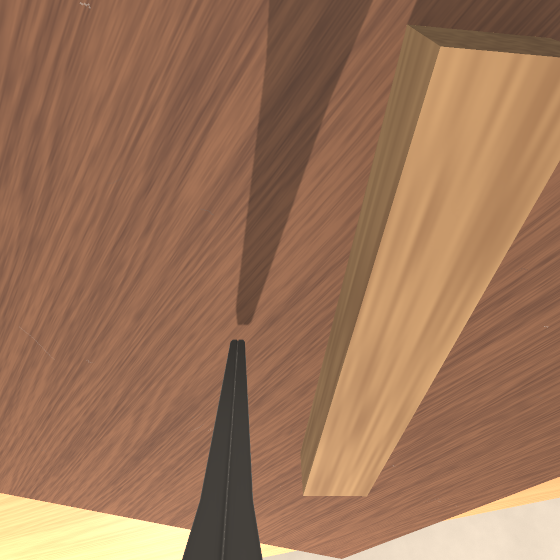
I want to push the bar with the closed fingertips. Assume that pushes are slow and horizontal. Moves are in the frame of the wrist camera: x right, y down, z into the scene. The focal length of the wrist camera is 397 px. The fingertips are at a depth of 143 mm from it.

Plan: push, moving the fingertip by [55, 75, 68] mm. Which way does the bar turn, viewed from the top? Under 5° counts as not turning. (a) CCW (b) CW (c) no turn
a

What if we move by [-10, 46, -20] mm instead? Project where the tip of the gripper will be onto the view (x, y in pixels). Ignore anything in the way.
[200, 504]
